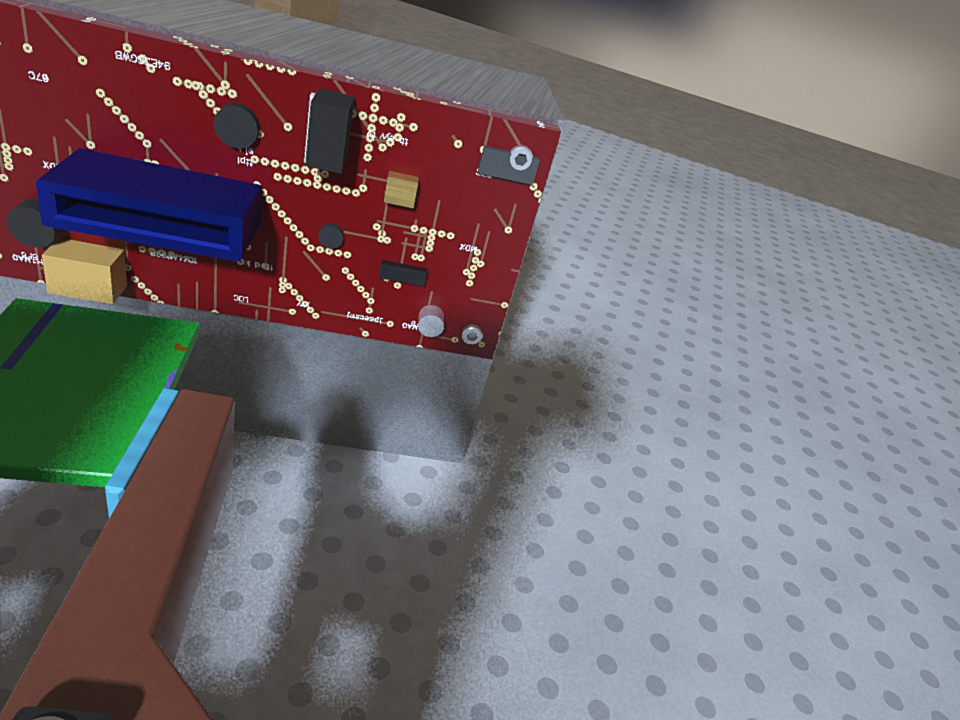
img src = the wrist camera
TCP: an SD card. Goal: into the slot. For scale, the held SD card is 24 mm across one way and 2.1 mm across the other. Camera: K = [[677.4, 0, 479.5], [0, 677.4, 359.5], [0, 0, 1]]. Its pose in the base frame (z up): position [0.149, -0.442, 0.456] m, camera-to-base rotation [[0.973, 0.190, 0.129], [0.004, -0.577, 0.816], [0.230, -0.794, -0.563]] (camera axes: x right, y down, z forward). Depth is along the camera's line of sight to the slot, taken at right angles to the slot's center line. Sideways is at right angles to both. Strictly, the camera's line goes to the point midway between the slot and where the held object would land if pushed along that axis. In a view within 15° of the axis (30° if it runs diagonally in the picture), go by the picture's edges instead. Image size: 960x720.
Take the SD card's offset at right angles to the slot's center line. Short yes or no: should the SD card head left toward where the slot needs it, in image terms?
Yes
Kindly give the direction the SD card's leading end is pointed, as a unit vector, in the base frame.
[-0.10, 0.99, -0.03]
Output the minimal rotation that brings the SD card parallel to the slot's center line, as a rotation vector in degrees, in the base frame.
[2, 0, -3]
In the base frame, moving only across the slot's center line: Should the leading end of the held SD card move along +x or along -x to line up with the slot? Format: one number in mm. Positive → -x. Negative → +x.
0.0
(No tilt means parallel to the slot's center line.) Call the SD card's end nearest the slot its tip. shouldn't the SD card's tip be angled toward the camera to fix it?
yes
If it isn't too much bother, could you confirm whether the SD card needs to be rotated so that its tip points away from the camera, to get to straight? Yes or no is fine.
No
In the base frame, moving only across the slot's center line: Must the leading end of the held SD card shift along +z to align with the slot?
Yes
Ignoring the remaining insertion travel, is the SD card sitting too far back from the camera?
Yes.
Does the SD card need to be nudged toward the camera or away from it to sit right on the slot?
Toward it
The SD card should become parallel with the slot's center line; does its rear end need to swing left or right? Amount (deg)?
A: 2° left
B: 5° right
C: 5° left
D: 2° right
A
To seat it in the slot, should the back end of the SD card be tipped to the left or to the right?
left
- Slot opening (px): [142, 222]
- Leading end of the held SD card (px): [110, 316]
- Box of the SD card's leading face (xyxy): [16, 297, 199, 333]
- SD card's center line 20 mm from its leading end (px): [53, 402]
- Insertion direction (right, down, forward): [-0.04, -0.59, 0.81]
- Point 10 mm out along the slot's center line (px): [116, 252]
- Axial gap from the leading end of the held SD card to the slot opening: 13.7 mm
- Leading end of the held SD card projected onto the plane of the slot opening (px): [145, 270]
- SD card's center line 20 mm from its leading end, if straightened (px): [43, 405]
